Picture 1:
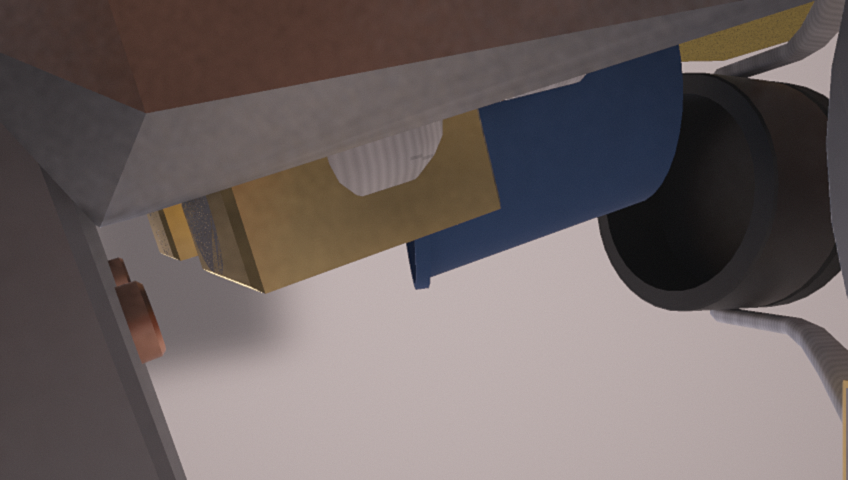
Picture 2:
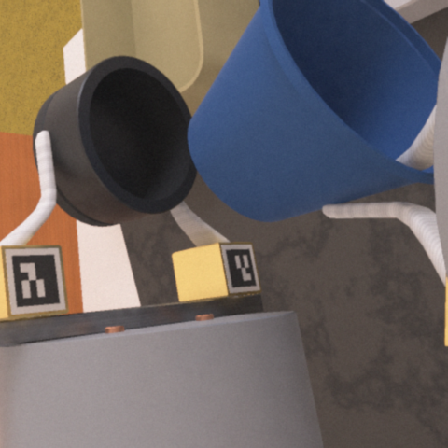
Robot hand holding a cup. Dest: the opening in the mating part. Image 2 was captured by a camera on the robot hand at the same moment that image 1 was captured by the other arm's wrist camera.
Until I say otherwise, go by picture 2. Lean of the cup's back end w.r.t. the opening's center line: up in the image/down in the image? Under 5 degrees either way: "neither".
up

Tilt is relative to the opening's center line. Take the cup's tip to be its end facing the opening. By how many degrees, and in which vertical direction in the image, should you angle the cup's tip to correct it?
17° up

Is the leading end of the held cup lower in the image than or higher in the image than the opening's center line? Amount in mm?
lower, 16.7 mm

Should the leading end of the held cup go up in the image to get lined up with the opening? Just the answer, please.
yes

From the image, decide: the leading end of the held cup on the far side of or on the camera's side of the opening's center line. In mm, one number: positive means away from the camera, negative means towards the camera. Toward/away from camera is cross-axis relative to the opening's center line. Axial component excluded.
10.2

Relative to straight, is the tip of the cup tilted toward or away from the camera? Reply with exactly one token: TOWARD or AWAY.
AWAY

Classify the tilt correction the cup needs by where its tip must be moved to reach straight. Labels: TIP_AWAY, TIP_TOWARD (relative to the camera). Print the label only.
TIP_TOWARD
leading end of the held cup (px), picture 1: [624, 93]
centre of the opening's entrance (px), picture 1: [668, 193]
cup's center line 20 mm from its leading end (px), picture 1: [506, 107]
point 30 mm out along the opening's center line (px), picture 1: [535, 189]
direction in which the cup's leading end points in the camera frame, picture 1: [0.99, -0.12, 0.05]
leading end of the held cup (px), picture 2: [245, 160]
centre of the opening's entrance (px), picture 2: [143, 133]
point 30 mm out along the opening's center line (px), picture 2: [231, 94]
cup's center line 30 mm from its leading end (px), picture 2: [340, 87]
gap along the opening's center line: 20.7 mm
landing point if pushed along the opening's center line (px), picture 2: [185, 179]
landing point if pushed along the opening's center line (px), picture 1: [720, 103]

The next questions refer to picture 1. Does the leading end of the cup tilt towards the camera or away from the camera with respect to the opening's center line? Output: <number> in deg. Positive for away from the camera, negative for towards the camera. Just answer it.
-14

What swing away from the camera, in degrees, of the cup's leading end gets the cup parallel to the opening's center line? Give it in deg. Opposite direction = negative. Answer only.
14
